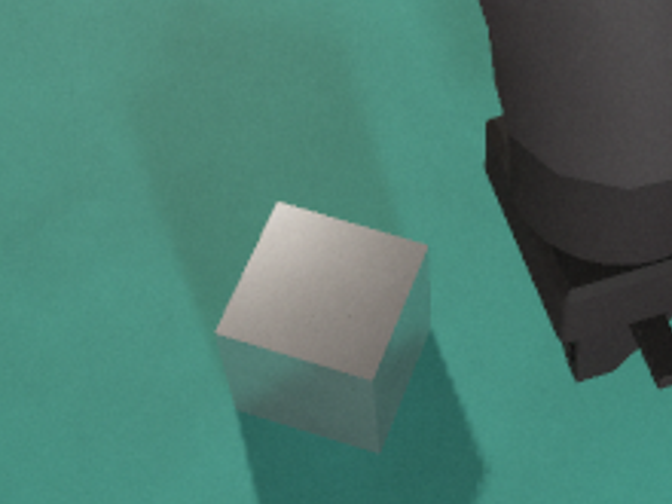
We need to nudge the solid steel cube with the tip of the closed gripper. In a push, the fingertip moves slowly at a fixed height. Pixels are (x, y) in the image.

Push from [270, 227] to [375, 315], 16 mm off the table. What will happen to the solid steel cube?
It slides, and turns clockwise by about 40° (seen from above).
